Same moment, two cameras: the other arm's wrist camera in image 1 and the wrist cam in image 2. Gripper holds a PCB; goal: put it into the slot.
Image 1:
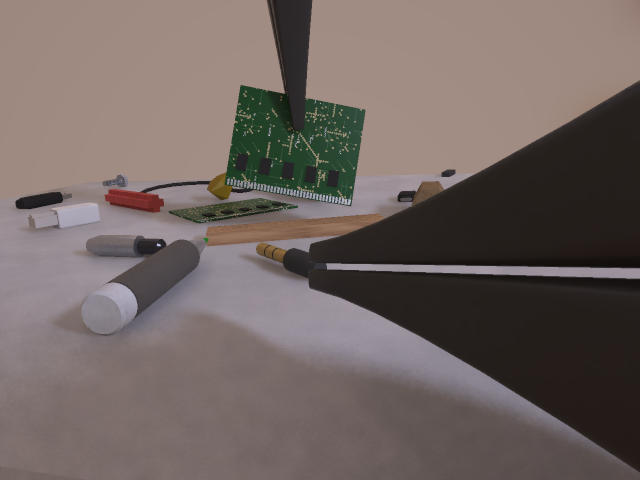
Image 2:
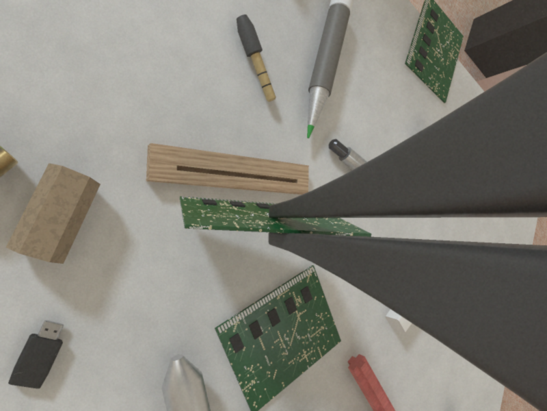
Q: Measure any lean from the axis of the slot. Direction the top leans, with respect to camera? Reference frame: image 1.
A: Away from the camera.

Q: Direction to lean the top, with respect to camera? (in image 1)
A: Toward the camera.

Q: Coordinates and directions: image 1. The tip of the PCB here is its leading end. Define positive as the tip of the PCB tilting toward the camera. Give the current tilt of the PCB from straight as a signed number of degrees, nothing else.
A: 15

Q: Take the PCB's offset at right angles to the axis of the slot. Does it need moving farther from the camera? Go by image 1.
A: No.

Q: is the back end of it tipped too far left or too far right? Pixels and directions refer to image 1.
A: right
